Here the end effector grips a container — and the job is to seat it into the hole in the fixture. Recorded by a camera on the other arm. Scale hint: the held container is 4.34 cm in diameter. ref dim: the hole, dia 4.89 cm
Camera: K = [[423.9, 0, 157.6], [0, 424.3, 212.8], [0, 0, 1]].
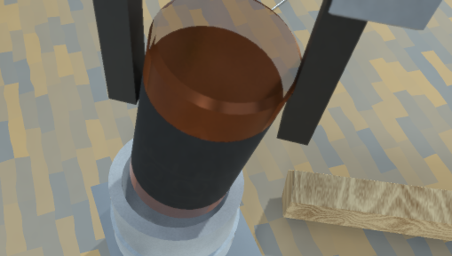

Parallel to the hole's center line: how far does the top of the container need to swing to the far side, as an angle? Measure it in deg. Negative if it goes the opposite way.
5.0
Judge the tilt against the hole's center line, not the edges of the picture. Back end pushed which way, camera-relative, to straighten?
Away from the camera.
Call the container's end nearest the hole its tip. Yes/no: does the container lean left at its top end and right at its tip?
no
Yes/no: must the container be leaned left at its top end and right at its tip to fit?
yes
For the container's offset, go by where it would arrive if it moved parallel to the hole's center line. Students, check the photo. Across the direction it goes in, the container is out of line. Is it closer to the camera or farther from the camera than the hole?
Closer
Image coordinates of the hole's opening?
(175, 178)
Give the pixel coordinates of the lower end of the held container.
(179, 173)
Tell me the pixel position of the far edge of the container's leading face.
(181, 135)
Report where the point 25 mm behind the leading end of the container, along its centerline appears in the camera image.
(190, 142)
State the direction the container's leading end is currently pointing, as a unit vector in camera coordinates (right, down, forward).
[-0.13, 0.38, 0.92]
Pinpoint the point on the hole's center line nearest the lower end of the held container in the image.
(176, 170)
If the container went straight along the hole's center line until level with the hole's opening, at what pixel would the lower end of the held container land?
(178, 181)
